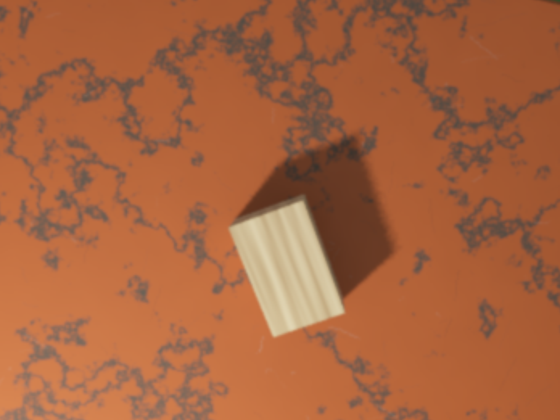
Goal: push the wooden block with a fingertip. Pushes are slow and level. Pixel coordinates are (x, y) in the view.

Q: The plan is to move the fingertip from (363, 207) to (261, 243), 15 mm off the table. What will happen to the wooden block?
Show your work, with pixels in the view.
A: In the view, it goes mostly left.
The center of mass is at (288, 265).
The push's line passes above the center of mass.
Pushing left, above the center of mass, turns it counterclockwise.
Answer: It slides, and turns counterclockwise by about 40° (seen from above).
